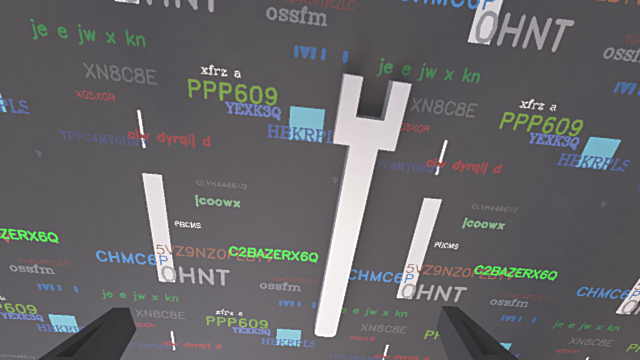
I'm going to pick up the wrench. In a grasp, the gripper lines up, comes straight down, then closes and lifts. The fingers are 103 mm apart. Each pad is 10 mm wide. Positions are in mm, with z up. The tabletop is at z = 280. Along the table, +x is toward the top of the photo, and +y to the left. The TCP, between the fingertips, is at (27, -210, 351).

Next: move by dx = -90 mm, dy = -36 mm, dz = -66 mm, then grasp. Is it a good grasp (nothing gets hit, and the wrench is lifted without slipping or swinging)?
Yes

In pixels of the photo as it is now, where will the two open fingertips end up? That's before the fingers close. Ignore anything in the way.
(279, 332) and (431, 331)

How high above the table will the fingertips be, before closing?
5 mm
